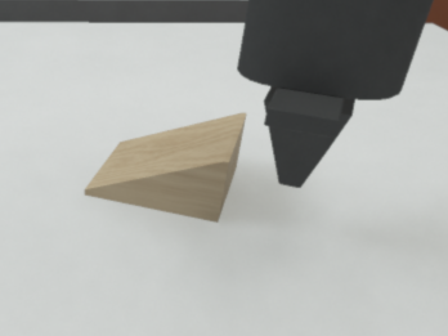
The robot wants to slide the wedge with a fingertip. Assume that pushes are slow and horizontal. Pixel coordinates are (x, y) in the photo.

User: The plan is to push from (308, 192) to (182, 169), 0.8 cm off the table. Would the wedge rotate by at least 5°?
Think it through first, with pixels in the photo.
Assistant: In the photo, it goes mostly left.
The center of mass is at (183, 165). Projected to the push's height, it's at (182, 169).
The push's line passes through the center of mass.
Pushing left, through the center of mass, slides it with almost no turn.
Answer: No
